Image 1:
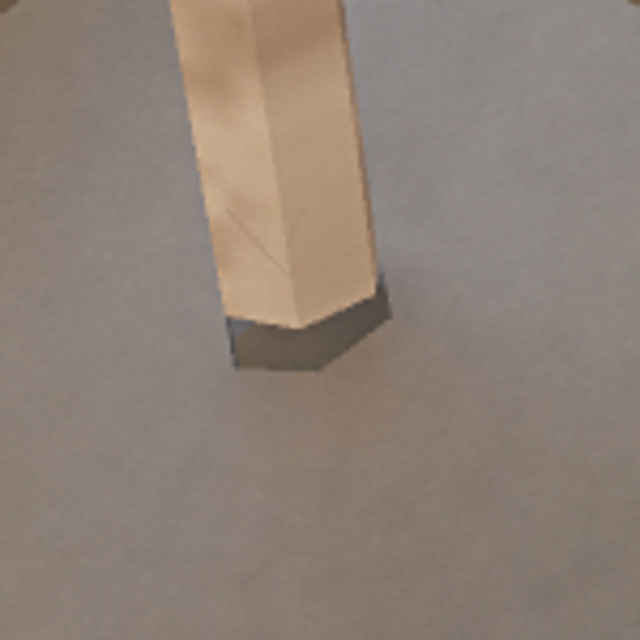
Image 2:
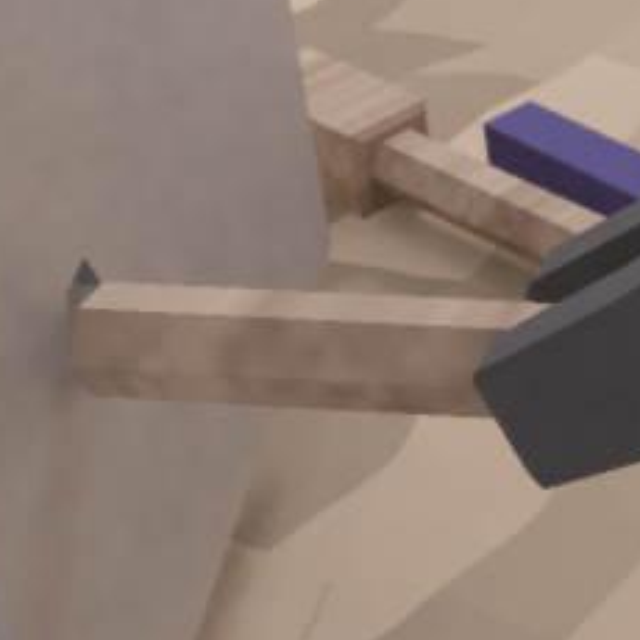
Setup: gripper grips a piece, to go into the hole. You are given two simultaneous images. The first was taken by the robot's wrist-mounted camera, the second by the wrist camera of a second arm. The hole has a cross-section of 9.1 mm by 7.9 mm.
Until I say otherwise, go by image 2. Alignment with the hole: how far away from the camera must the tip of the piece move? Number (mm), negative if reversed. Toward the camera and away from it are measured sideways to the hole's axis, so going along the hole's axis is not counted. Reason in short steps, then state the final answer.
Image 2: leading end at (97, 339), hole at (86, 318)
Image 1: leading end at (301, 280), hole at (307, 314)
Let g be the gap along the axis, d the offset away from image 2's camera, and s the offset downward in image 2
s ≈ 1.5 mm
In image 2 it looks 0.8 mm out along the axis: 0.95 g + 0.32 d = 0.8
In image 1 it looks 0.2 mm across the axis (right is positive): -0.99 d + 0.13 s = 0.2
Solving: g = 0.8 mm, d = 0.0 mm
=> 0.0

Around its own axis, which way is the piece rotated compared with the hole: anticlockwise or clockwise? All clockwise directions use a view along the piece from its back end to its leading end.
clockwise

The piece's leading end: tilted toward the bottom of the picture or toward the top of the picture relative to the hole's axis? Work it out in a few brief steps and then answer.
Leading end at (97, 339)
20 mm back along its center line: (356, 352)
If it were straight, that would be at (367, 325)
The difference has a component of 26.2 px toward the bottom of the picture
At about 13.73 px/mm, that's 26.2 / 13.73 = 1.9 mm
Its back end leans asin(1.9 / 20) = 5° that way, so its leading end points toward the top of the picture
=> up

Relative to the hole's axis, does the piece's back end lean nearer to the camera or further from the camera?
nearer

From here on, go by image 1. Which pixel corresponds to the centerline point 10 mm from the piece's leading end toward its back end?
(271, 88)

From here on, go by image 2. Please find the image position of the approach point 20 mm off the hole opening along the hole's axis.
(355, 304)

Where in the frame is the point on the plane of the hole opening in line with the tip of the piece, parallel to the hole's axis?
(86, 339)

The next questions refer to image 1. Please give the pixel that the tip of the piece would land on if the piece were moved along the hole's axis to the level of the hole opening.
(305, 294)

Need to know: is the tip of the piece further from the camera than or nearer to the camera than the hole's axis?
further

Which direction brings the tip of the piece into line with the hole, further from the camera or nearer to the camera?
nearer
